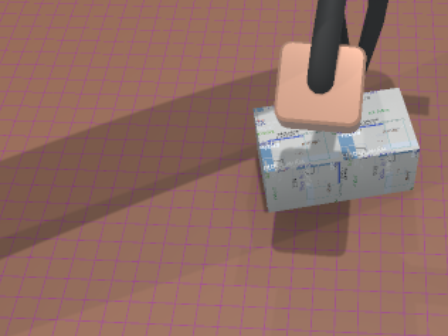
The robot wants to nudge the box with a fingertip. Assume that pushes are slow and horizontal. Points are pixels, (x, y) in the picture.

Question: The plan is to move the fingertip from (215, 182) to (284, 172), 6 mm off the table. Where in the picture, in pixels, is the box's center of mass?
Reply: (334, 149)

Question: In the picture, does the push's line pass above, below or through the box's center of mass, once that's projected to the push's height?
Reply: Through it

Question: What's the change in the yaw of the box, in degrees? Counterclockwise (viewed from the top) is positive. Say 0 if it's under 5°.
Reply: 0
